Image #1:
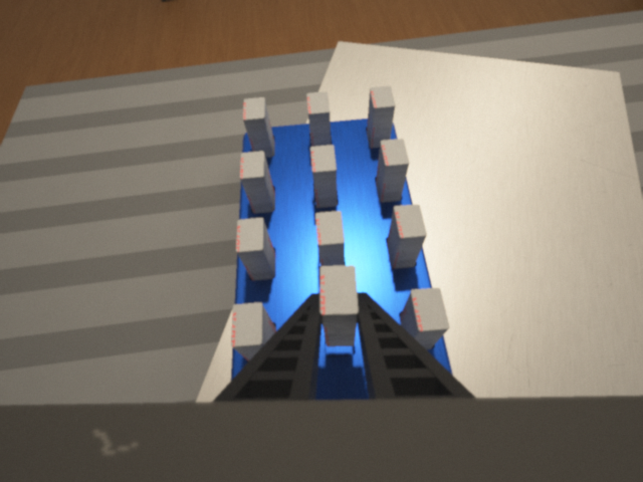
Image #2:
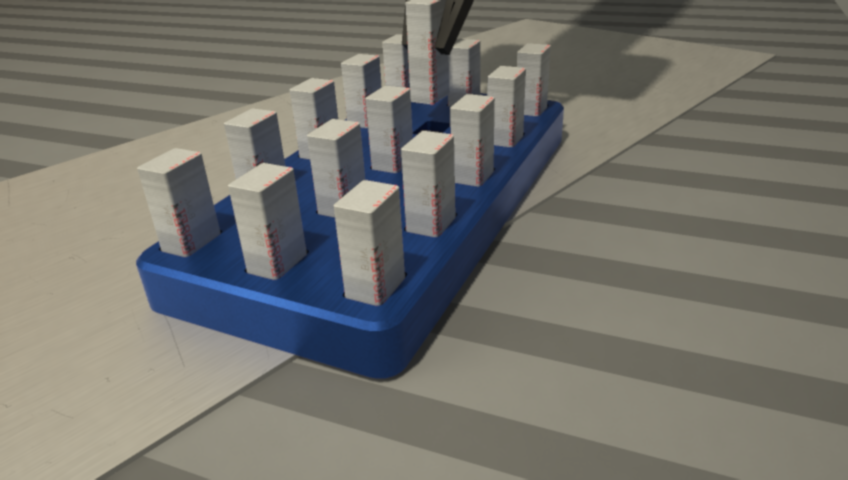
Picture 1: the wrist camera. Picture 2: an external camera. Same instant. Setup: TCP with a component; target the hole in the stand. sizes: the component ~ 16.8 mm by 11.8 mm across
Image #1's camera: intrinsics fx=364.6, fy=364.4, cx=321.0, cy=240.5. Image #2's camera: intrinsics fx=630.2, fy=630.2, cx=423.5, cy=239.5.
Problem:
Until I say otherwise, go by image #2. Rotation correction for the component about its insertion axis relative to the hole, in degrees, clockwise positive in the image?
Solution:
-3

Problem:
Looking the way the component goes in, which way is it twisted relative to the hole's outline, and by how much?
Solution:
Clockwise, 3°
